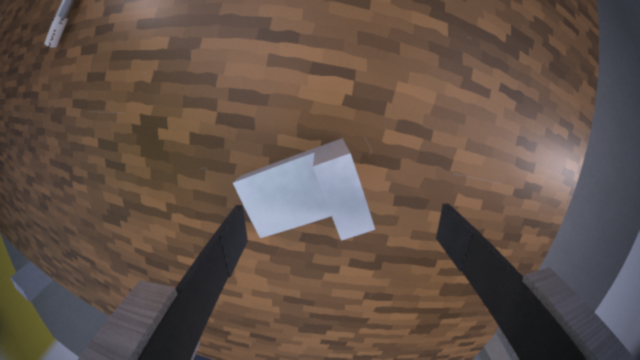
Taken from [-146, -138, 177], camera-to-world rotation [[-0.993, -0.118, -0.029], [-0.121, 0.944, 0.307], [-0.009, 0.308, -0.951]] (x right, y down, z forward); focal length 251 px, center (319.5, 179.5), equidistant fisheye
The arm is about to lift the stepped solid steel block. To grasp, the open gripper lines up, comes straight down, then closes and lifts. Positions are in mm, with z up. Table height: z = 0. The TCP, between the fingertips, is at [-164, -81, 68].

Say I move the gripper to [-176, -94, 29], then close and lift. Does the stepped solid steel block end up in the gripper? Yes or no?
Yes

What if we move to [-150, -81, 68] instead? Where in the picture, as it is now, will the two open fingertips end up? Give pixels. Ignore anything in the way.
[219, 219] and [415, 219]

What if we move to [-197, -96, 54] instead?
[314, 194] and [481, 191]

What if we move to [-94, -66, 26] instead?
[172, 200] and [306, 202]

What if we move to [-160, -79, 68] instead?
[237, 226] and [431, 225]

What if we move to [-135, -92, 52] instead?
[205, 186] and [385, 186]

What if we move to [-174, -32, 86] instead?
[258, 318] and [436, 312]

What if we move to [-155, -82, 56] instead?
[236, 209] and [417, 208]
